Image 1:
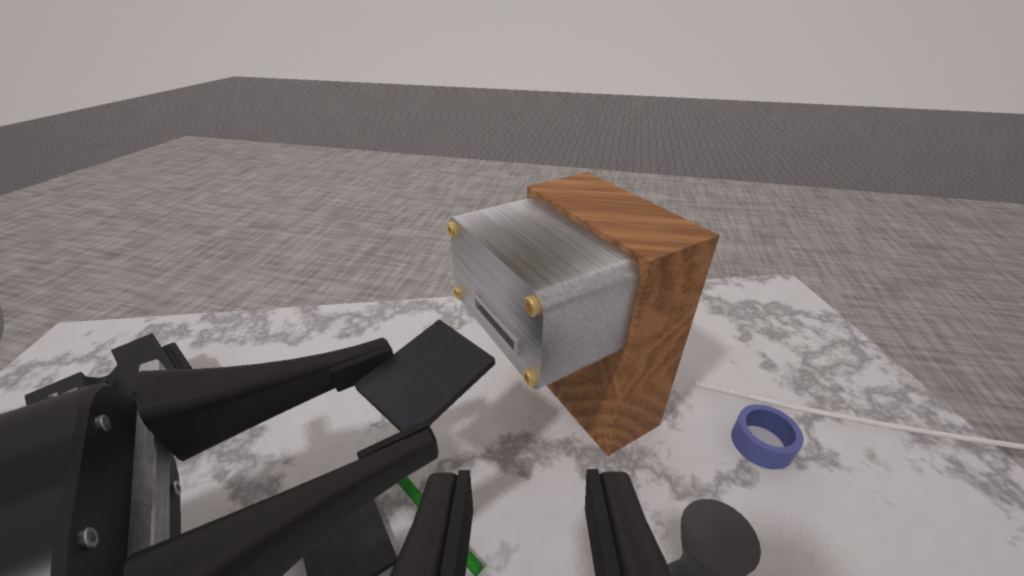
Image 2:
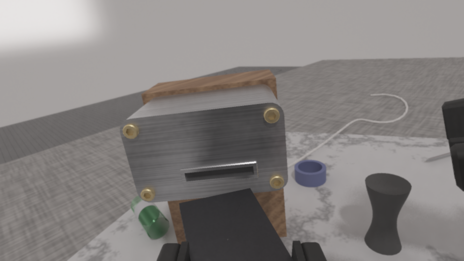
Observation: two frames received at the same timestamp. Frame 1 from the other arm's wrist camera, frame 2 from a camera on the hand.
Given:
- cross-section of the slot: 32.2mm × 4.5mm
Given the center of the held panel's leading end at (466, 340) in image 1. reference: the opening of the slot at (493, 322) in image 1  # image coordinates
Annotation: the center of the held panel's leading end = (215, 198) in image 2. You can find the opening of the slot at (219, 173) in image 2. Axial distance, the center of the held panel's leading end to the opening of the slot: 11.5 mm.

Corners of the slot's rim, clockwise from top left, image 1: (475, 297), (513, 341), (513, 350), (475, 306)
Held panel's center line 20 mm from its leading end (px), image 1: (428, 372)
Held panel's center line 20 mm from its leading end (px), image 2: (229, 232)
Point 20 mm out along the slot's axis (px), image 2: (215, 199)
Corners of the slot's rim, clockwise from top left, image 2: (184, 173), (253, 166), (254, 174), (186, 181)
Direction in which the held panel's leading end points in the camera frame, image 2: [-0.30, -0.41, 0.86]
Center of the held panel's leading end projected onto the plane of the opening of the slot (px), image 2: (217, 184)
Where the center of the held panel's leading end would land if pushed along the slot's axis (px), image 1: (491, 330)
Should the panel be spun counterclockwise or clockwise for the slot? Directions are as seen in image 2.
Counterclockwise
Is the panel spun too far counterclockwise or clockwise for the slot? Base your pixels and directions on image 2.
Clockwise
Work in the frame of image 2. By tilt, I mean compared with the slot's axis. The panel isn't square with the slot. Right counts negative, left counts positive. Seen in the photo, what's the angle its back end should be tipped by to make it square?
19°
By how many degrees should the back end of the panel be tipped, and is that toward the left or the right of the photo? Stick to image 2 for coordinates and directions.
19°, toward the left.
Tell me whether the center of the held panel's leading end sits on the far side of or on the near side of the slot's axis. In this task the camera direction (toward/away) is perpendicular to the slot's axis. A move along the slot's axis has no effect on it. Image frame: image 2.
Far side
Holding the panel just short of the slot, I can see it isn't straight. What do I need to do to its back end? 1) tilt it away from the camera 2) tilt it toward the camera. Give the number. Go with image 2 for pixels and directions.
2
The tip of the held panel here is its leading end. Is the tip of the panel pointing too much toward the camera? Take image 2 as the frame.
Yes
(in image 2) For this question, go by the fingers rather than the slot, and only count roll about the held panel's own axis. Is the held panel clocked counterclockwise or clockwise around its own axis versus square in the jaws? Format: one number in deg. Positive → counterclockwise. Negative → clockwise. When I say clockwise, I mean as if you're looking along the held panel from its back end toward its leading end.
-1
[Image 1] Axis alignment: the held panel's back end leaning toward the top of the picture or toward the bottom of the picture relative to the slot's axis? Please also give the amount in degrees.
18° down
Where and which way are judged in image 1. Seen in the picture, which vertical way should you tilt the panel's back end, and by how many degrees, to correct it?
Up, 18°
